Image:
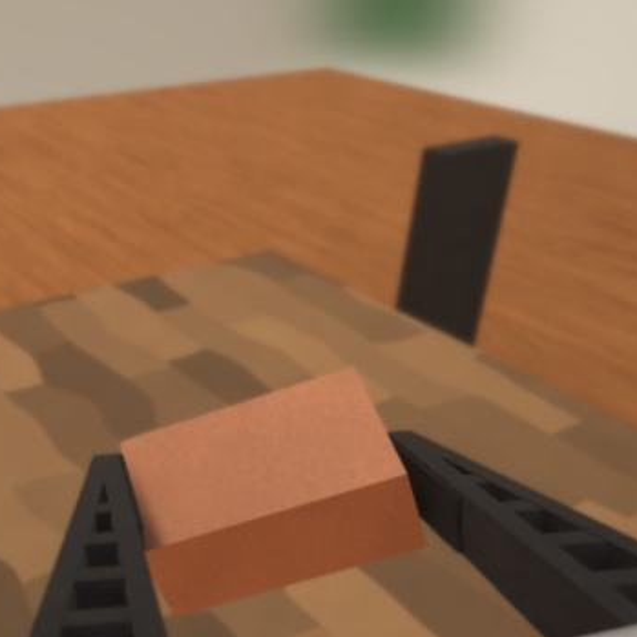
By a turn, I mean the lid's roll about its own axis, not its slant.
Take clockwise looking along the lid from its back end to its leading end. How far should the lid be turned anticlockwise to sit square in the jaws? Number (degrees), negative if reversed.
-19
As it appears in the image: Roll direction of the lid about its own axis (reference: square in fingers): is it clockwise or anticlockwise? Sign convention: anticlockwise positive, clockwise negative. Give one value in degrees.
19
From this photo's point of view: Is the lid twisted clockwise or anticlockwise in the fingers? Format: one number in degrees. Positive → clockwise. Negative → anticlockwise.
-19
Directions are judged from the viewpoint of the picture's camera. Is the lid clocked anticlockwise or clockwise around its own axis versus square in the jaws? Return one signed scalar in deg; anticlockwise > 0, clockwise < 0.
19
